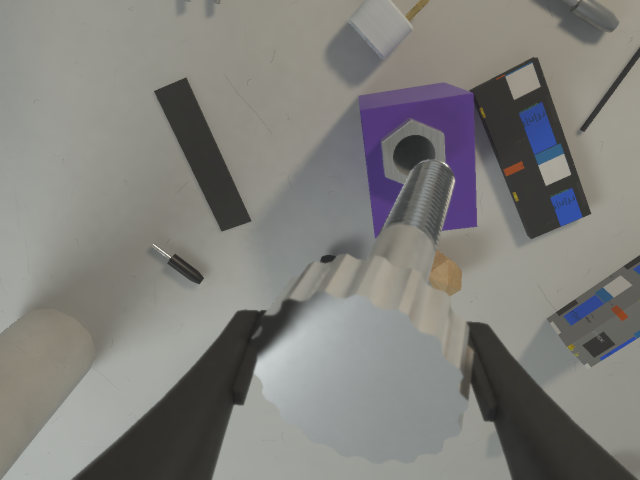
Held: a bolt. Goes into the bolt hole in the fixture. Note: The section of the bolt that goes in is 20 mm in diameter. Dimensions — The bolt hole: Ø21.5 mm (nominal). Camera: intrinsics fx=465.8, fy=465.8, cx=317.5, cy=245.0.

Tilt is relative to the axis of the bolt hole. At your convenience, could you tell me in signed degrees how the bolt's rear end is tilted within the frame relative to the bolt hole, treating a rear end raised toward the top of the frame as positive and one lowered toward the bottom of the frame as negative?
-6°
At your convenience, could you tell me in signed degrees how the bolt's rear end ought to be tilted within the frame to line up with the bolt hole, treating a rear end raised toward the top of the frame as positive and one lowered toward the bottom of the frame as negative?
+6°
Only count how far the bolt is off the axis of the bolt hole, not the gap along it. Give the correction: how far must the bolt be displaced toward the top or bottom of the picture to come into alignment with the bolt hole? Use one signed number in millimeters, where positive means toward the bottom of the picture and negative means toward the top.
-2 mm
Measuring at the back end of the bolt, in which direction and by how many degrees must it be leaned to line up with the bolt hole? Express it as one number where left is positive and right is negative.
-16°
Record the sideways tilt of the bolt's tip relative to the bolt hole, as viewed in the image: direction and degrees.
Right, 16°
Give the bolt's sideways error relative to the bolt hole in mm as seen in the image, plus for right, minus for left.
+3 mm
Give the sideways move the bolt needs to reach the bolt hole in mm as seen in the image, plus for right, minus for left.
-3 mm
